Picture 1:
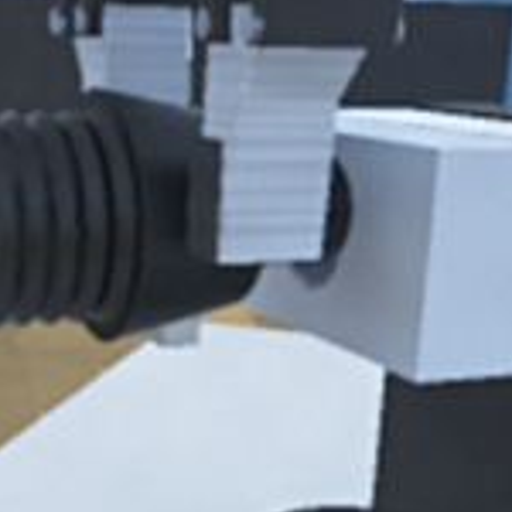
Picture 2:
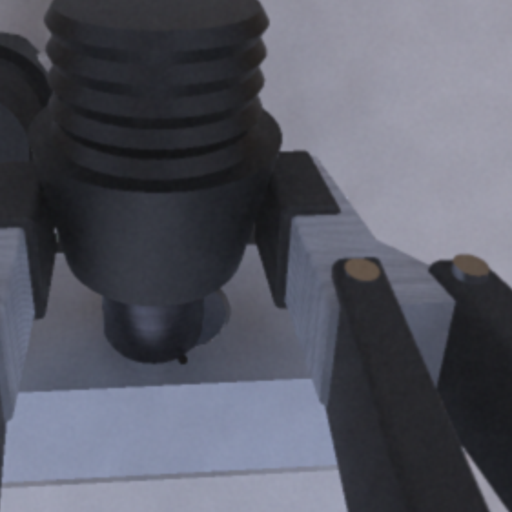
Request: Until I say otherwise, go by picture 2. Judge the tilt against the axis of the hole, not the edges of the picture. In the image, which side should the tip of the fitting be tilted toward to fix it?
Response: Right
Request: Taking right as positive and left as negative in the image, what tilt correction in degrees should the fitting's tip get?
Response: 2°
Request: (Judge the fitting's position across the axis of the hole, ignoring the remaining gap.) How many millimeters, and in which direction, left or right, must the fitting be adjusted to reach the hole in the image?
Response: 5.5 mm, right
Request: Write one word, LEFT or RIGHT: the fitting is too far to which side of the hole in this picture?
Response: LEFT
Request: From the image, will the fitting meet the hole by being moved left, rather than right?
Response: No
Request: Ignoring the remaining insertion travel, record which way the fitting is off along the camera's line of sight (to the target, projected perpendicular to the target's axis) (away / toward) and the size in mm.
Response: Toward, 5.9 mm
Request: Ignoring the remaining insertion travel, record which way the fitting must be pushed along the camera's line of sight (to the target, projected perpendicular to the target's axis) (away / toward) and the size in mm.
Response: Away, 5.9 mm
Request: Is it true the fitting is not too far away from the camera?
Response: Yes
